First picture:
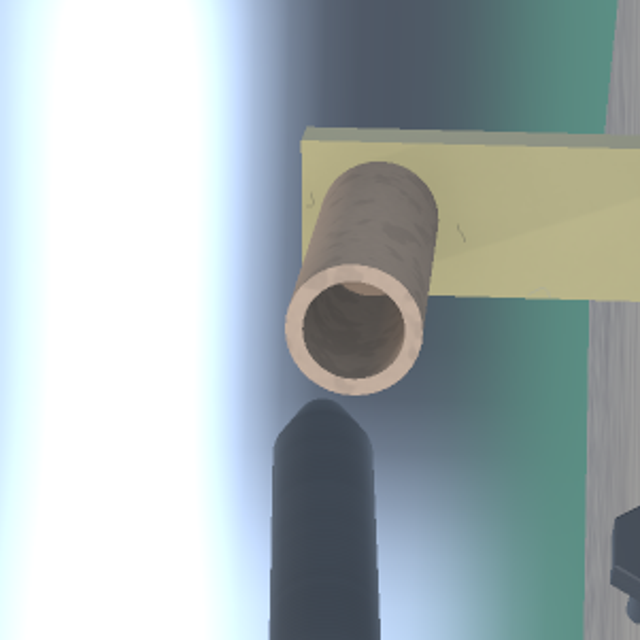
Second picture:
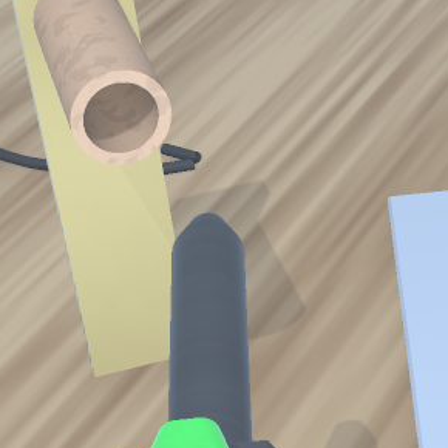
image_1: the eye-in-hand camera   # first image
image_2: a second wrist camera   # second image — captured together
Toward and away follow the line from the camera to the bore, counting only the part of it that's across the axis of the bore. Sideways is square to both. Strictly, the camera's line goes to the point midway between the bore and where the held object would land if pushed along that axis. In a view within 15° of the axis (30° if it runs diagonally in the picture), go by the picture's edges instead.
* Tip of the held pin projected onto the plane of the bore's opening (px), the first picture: (354, 290)
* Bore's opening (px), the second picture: (121, 118)
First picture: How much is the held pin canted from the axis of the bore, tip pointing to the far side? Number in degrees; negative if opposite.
-11.8
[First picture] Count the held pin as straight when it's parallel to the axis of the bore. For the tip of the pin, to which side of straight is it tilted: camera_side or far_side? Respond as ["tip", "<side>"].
["tip", "camera_side"]
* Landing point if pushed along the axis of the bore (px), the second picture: (151, 111)
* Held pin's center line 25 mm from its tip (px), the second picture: (209, 381)
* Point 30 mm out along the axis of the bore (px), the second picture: (169, 229)
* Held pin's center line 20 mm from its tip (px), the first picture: (324, 584)
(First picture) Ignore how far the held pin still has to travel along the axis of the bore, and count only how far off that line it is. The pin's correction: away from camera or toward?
Away from the camera.
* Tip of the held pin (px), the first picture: (322, 419)
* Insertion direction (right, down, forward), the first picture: [0.07, -0.40, 0.91]
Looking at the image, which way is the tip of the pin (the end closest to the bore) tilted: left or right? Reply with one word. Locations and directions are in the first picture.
left
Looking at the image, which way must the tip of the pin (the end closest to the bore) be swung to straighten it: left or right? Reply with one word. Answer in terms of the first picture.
right
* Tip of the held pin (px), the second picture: (207, 228)
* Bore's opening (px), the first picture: (353, 330)
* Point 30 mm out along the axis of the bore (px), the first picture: (324, 457)
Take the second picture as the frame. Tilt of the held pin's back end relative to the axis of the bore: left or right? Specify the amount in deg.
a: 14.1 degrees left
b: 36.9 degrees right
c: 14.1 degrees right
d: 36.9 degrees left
a
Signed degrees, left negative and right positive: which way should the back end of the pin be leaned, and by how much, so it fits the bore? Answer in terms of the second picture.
+14.1°
